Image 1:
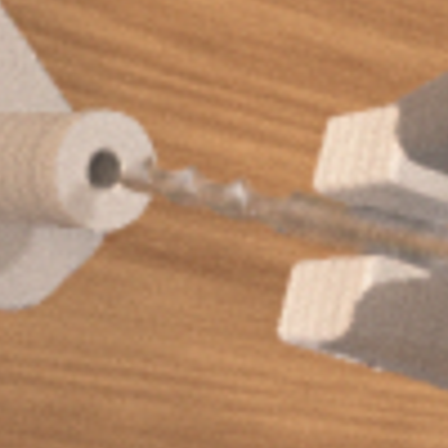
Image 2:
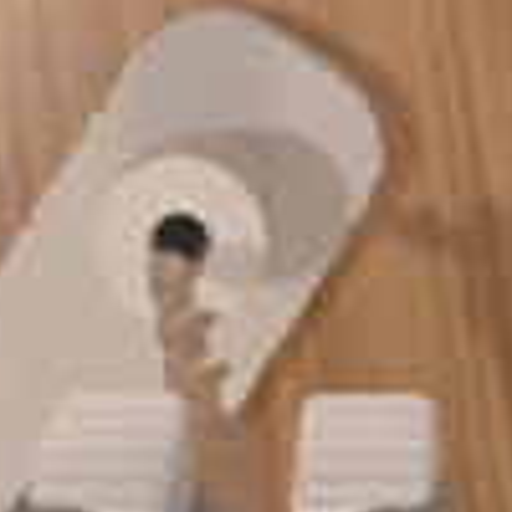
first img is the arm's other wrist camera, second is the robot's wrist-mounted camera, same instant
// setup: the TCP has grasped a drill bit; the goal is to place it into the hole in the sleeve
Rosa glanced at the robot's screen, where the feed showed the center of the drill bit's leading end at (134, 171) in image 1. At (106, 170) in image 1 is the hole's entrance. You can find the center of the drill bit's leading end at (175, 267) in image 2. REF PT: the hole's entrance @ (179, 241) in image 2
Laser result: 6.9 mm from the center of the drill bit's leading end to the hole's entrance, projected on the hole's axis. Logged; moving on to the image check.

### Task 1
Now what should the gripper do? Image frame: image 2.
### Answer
Swing the drill bit's tail end 8° to the left and 8° toward the top of the picture, pivoting on its leading end. Move the drill bit 1.0 mm toward the top of the picture. Then guide it straight in.
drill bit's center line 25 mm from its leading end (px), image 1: (240, 198)
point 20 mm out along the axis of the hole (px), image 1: (213, 174)
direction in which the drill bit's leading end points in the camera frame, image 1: [-0.56, -0.08, 0.82]
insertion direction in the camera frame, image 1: [-0.69, 0.01, 0.72]
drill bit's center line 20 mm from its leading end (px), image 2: (193, 351)
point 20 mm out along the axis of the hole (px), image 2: (157, 283)
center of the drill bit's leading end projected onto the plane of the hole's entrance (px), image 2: (182, 253)
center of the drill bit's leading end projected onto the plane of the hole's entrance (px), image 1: (99, 170)
